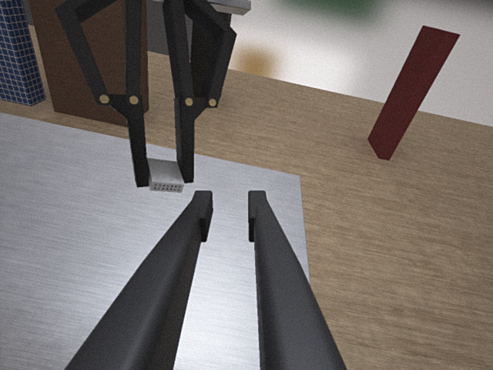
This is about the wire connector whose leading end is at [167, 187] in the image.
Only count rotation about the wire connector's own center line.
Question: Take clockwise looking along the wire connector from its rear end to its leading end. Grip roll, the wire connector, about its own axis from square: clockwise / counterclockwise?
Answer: counterclockwise
